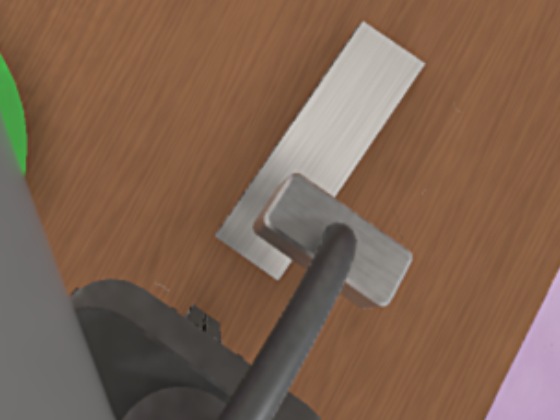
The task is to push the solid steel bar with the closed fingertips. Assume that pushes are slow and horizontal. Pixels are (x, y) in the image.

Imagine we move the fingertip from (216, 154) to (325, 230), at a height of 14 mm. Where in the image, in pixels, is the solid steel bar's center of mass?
(318, 149)

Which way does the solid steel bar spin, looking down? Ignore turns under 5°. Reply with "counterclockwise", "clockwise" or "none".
counterclockwise
